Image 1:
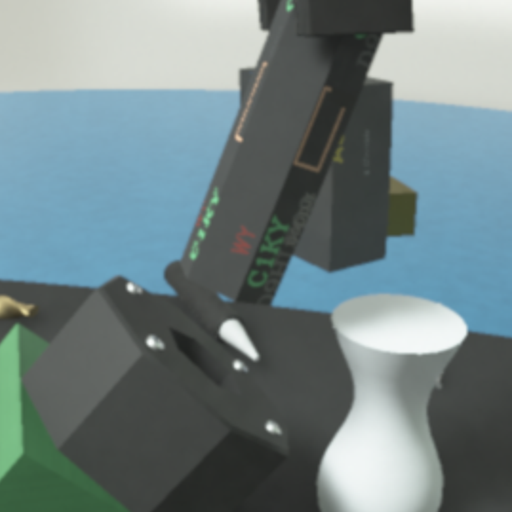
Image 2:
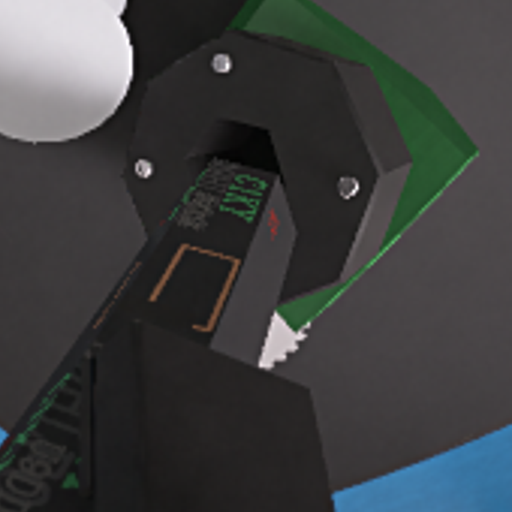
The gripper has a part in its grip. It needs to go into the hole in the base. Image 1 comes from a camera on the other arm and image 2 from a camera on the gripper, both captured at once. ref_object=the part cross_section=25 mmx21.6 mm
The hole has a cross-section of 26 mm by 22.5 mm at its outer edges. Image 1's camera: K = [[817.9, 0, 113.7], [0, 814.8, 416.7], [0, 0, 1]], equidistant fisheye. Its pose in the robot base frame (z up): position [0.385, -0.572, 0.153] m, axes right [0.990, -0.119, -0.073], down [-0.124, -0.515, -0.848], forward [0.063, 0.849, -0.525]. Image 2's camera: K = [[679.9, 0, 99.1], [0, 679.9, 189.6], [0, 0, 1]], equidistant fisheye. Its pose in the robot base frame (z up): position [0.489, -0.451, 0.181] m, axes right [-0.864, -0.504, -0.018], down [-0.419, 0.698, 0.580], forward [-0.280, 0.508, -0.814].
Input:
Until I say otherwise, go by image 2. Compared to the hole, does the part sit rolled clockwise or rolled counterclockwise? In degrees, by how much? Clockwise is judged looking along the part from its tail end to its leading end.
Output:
clockwise, 4°

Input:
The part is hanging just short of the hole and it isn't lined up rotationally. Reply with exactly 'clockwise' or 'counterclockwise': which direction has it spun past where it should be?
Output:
clockwise

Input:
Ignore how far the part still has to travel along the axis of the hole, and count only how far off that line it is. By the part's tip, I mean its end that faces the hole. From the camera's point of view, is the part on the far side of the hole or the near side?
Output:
The near side

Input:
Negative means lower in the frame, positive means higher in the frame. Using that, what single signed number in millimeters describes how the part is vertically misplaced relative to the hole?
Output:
-9.1 mm

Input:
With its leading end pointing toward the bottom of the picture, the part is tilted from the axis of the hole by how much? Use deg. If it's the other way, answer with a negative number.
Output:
-18

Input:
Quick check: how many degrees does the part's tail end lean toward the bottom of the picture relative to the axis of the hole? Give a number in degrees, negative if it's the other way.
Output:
18

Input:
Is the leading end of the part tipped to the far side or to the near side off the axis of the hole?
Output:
far side

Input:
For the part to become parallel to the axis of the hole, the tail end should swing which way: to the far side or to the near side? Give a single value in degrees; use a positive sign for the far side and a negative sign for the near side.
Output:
9
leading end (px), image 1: [224, 283]
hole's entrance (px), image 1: [205, 361]
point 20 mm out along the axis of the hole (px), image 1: [258, 303]
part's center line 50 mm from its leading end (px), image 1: [302, 90]
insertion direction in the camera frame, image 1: [-0.63, 0.70, 0.34]
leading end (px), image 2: [235, 216]
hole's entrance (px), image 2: [233, 171]
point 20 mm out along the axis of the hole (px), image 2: [189, 182]
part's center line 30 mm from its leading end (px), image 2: [197, 295]
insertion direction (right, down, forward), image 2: [0.61, -0.13, 0.78]
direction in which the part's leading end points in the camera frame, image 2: [0.37, -0.38, 0.85]
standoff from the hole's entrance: 18.9 mm
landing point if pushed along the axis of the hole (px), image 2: [273, 202]
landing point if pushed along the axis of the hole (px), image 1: [173, 340]
